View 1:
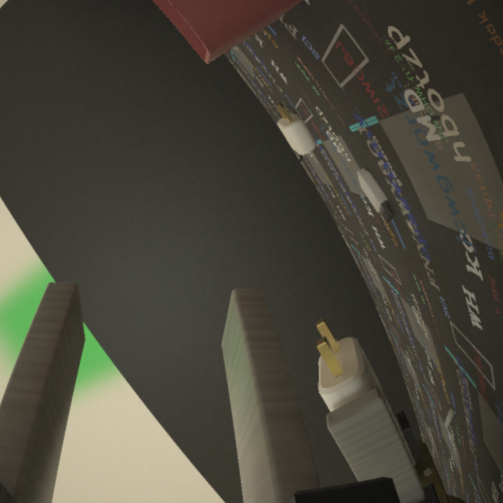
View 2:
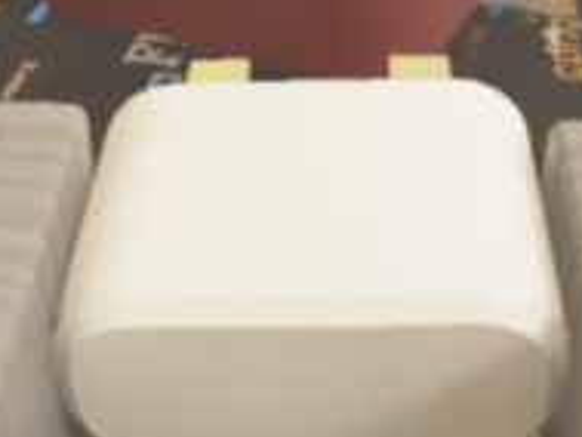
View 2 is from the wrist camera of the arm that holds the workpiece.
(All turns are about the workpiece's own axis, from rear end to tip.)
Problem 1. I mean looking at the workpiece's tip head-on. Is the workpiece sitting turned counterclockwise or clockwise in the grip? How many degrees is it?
4° clockwise

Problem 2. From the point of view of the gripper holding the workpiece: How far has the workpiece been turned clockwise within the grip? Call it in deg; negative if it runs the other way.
-4

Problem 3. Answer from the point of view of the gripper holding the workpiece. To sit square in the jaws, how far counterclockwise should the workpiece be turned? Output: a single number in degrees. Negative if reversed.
-4

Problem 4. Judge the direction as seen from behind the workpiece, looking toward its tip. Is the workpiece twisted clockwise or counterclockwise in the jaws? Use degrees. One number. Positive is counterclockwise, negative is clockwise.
4
